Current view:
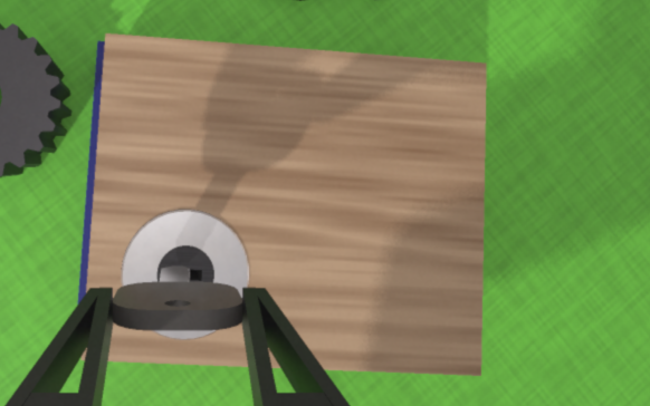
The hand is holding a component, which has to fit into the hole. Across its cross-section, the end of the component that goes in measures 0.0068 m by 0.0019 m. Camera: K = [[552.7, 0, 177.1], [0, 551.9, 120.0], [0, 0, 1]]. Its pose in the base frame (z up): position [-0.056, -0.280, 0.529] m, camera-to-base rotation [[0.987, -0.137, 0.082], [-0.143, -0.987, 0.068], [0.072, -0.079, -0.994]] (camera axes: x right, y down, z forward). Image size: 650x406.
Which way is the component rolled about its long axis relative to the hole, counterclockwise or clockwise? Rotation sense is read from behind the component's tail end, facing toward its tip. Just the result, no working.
counterclockwise

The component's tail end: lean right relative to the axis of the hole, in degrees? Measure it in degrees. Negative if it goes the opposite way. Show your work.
Tip at [177, 270]
30 mm back along its center line: [177, 303]
If it were straight, that would be at [190, 305]
The difference has a component of 13.2 px left
At about 6.12 px/mm, that's 13.2 / 6.12 = 2.2 mm
Its tail end leans asin(2.2 / 30) = 4° that way, so its tip points right
=> -4

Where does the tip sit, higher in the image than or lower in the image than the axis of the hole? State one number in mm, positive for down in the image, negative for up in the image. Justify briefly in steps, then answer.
Tip at [177, 270], hole at [185, 274]
Gap along the axis ≈ 2.5 mm
Pushed straight in, it lands at [176, 268]
Its miss has a component of 6.4 px up in the image
Scale that way ≈ 4.6 px/mm
Offset = 6.4 / 4.6 = 1.4 mm
=> -1.4

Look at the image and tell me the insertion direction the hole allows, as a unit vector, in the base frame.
[0.00, 0.00, -1.00]

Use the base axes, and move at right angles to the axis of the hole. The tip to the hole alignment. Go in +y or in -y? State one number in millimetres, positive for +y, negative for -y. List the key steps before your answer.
Move right ≈ 2.0 mm, along [0.99, -0.14, 0.00]
Move down in the image ≈ 1.4 mm, along [-0.14, -0.99, 0.00]
y: 2.0 × -0.14 + 1.4 × -0.99 = -1.7 mm
=> -1.7

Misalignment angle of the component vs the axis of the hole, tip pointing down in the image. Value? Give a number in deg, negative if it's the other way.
+1

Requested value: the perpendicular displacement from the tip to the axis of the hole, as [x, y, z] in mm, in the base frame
[1.8, -1.7, 0.0]

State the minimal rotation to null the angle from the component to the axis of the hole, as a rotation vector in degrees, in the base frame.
[1, 4, 0]

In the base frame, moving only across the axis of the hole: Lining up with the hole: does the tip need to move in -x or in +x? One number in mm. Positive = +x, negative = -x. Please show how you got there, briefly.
Move right ≈ 2.0 mm, along [0.99, -0.14, 0.00]
Move down in the image ≈ 1.4 mm, along [-0.14, -0.99, 0.00]
x: 2.0 × 0.99 + 1.4 × -0.14 = 1.8 mm
=> +1.8

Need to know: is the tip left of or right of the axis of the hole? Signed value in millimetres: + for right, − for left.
-2.0

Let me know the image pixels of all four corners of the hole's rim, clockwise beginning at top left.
[169, 268], [202, 270], [201, 280], [169, 279]

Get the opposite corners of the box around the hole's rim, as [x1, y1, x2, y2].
[169, 268, 202, 280]

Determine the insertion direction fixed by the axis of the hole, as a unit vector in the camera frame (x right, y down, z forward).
[-0.07, 0.08, 0.99]

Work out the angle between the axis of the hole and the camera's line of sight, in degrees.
12

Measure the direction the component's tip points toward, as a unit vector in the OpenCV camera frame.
[0.00, 0.09, 1.00]

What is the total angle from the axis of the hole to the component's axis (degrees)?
4
